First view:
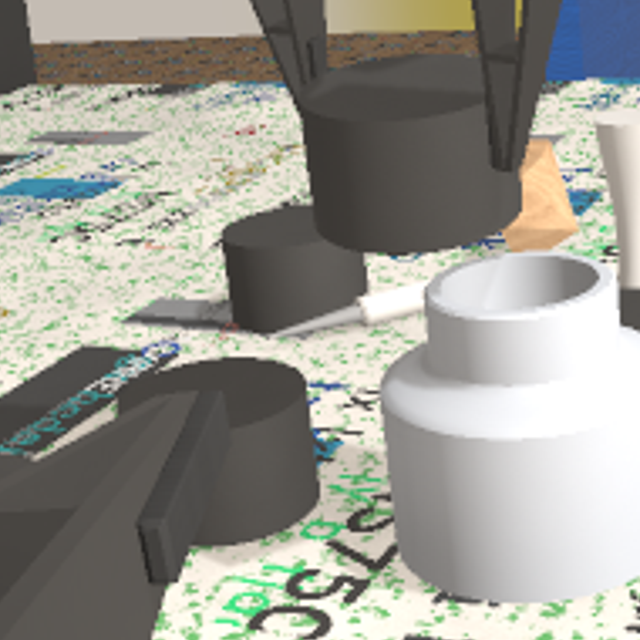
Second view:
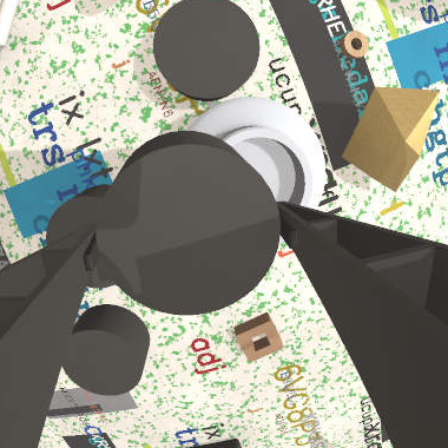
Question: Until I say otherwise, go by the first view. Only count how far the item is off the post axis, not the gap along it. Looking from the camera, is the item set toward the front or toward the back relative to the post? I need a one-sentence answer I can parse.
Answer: It is set toward the back.
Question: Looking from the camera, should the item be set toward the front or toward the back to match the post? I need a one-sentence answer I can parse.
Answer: It should be set toward the front.
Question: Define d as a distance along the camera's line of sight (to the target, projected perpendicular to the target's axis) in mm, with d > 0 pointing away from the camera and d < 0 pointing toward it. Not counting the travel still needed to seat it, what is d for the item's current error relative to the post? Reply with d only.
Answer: 16
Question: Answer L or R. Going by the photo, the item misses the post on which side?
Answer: L
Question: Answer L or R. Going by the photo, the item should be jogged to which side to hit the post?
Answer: R
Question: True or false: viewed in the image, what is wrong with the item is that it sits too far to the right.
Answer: False
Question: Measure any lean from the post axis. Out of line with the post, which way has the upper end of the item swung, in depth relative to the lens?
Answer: Toward the lens
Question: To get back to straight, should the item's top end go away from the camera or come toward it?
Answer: Away
